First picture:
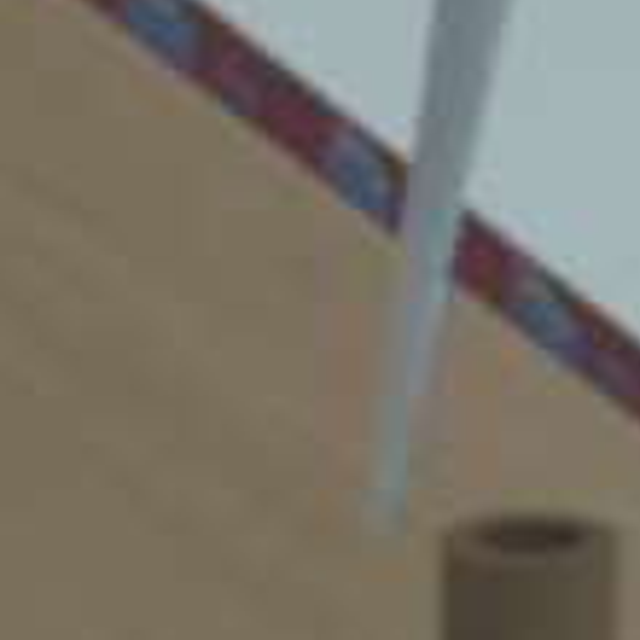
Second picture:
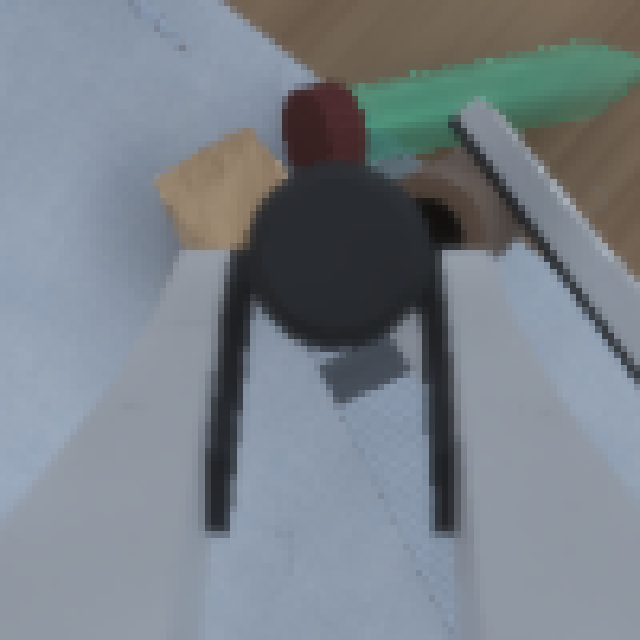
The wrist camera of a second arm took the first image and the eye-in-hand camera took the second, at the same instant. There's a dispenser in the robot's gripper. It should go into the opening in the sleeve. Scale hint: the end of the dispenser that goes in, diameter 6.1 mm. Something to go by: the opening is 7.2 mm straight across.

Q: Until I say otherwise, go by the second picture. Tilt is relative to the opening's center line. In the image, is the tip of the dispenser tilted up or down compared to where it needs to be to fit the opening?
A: down

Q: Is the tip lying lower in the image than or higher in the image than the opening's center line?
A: lower

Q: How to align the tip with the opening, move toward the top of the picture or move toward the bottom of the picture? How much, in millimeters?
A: 4.9 mm up

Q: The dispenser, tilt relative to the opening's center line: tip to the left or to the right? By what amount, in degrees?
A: 9° left

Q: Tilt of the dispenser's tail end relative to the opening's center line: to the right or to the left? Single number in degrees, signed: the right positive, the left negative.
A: 9
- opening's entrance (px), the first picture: [529, 537]
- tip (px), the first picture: [374, 529]
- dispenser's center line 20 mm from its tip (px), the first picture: [433, 211]
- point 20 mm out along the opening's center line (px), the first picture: [528, 211]
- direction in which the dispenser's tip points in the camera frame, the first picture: [-0.19, 0.93, 0.30]
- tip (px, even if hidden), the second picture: [327, 294]
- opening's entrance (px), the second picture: [421, 238]
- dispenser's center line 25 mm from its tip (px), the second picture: [329, 287]
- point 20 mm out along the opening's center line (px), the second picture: [391, 258]
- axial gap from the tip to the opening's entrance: 0.2 mm
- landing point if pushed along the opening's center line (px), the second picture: [328, 294]
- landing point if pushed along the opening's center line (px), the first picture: [374, 532]
